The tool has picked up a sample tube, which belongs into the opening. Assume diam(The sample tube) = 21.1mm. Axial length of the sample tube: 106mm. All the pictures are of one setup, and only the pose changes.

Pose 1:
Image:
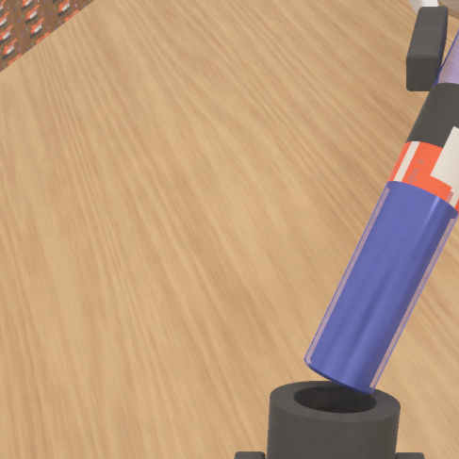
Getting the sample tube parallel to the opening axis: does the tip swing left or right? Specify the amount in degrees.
21° right
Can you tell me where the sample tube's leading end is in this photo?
(336, 378)

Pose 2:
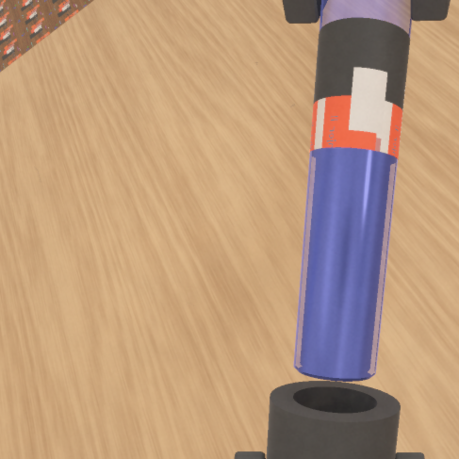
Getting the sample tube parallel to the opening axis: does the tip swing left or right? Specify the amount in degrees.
0°
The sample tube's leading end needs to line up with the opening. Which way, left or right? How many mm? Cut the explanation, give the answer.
0.8 mm right
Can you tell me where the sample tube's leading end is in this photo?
(334, 372)
